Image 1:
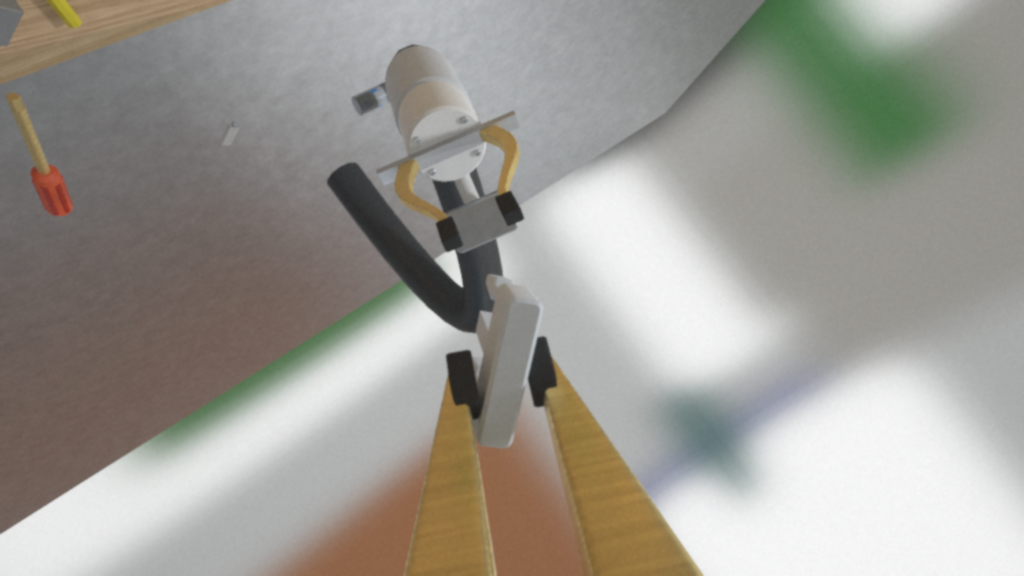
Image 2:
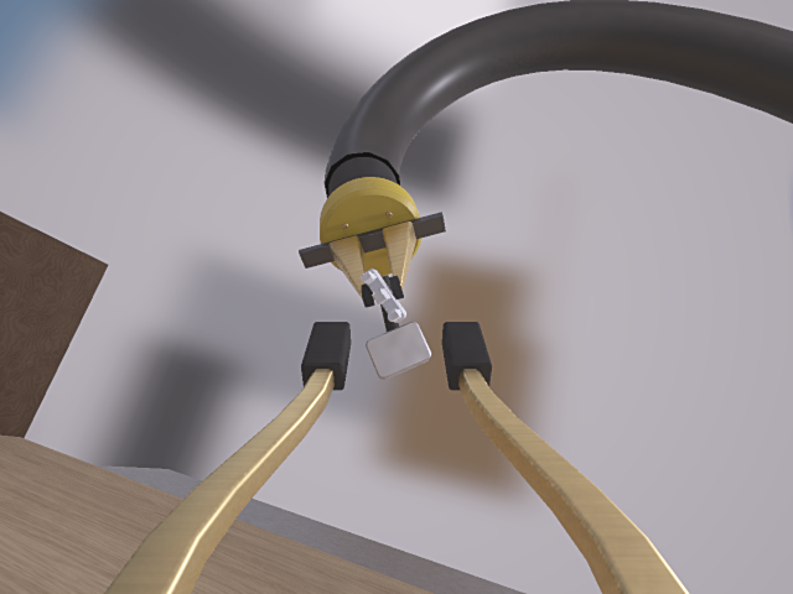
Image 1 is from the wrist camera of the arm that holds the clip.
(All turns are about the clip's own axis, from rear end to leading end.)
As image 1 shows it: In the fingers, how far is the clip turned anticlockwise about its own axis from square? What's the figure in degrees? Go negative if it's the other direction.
-20.5
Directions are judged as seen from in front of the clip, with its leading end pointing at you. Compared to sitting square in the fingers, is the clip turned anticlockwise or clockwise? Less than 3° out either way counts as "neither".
Anticlockwise
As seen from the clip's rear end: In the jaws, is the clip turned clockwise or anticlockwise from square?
Clockwise
